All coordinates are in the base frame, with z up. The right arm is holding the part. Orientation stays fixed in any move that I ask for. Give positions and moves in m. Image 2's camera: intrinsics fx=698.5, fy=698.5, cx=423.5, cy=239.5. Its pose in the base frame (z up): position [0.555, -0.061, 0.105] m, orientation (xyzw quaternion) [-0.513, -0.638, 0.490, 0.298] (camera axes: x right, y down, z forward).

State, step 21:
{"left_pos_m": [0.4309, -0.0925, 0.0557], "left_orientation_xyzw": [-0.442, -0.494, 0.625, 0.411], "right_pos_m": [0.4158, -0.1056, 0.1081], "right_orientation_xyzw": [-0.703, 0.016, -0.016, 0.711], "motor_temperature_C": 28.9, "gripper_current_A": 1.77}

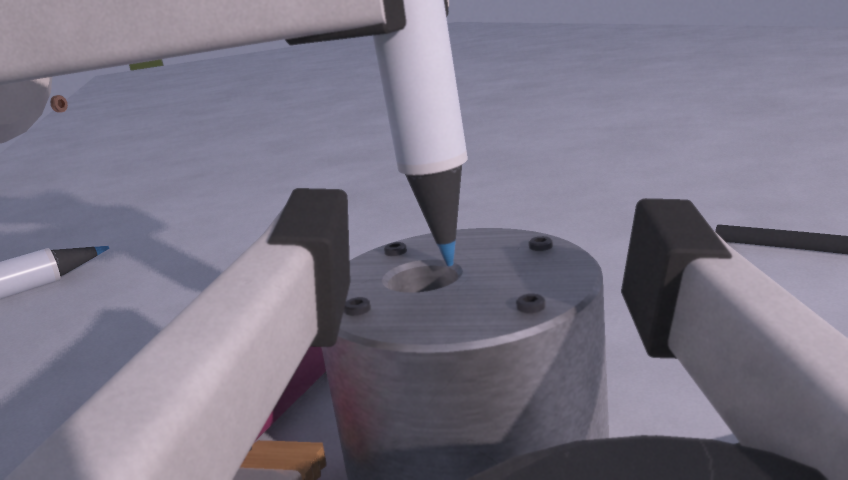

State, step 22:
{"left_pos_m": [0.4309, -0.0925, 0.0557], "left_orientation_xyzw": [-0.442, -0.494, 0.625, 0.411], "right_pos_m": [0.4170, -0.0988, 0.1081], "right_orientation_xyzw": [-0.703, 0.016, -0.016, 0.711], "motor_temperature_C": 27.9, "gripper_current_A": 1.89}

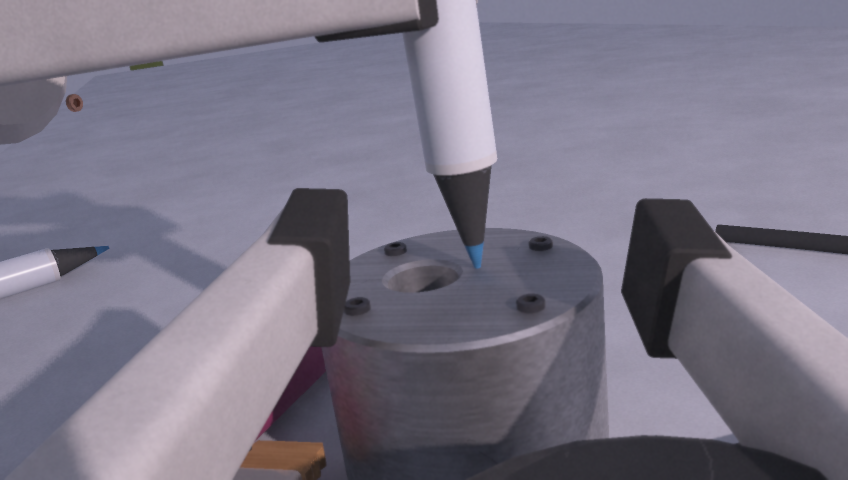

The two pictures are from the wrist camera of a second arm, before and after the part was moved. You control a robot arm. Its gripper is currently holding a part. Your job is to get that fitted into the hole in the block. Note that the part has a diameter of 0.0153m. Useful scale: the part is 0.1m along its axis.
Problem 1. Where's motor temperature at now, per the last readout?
27.9 C
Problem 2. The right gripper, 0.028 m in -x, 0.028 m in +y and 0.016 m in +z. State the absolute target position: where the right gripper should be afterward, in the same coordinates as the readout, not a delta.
[0.3890, -0.0708, 0.1241]
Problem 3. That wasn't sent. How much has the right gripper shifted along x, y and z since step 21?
[0.0012, 0.0068, 0.0000]
